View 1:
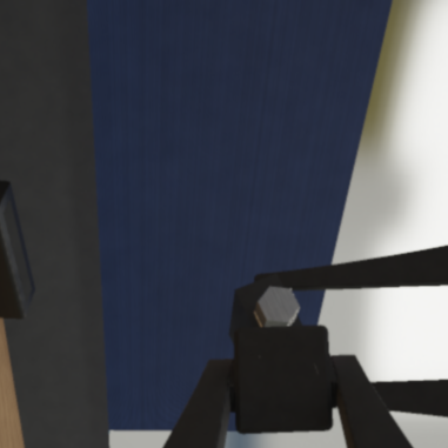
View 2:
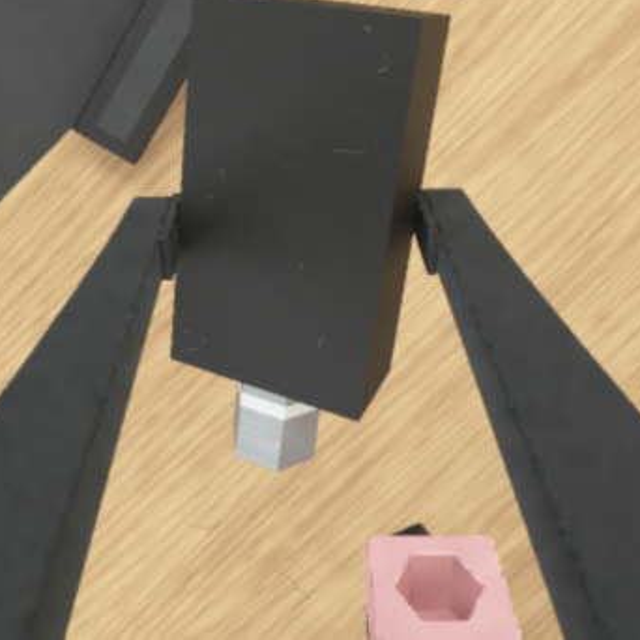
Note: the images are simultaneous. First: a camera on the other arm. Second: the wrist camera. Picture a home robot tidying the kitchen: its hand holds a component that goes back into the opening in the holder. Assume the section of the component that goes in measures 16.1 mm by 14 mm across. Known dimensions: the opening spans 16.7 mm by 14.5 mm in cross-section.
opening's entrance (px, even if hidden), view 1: [282, 383]
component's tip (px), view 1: [278, 304]
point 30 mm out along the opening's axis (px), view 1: [283, 388]
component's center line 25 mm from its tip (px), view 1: [271, 325]
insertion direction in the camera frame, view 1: [0.00, -0.19, -0.98]
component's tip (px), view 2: [272, 444]
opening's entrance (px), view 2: [438, 584]
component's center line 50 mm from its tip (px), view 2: [303, 180]
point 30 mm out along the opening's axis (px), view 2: [444, 461]
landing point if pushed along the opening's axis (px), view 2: [278, 583]
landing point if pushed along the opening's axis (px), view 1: [277, 280]

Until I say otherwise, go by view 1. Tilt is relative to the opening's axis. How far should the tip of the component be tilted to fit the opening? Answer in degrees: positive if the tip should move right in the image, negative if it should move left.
-7°

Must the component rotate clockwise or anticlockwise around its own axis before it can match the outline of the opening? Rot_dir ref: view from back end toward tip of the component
anticlockwise

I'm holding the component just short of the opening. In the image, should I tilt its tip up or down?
Down

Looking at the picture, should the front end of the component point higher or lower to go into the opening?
lower

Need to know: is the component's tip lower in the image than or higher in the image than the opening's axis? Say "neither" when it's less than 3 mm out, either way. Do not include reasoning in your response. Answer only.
higher

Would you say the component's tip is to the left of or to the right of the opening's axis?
left

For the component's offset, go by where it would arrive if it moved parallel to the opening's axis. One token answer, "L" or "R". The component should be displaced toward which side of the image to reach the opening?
R
